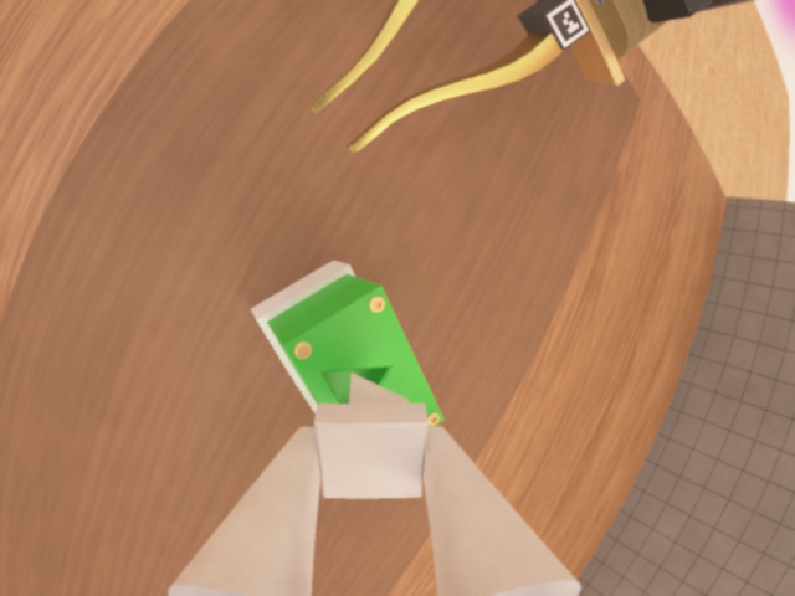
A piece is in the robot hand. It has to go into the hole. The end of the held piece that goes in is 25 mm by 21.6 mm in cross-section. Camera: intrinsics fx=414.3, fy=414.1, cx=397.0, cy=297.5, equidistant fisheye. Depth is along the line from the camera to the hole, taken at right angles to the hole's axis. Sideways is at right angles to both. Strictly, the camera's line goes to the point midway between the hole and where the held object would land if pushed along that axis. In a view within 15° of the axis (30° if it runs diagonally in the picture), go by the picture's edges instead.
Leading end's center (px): [370, 399]

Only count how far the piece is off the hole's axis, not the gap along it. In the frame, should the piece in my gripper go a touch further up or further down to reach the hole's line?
down

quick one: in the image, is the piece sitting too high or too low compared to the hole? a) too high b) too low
a

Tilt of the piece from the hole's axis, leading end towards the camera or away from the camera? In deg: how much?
Away, 7°

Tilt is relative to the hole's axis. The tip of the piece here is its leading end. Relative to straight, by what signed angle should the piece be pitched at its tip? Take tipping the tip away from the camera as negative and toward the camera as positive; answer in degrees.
+7°

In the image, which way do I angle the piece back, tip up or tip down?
Tip down

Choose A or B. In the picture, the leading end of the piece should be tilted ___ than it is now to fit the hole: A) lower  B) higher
A
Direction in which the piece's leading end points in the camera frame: [-0.06, -0.37, 0.93]

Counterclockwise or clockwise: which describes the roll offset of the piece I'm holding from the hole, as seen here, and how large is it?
Clockwise, 24°.
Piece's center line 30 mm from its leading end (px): [371, 452]

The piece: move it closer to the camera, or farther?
Farther
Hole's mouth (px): [357, 389]
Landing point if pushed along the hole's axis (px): [355, 385]
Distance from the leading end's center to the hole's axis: 2 mm
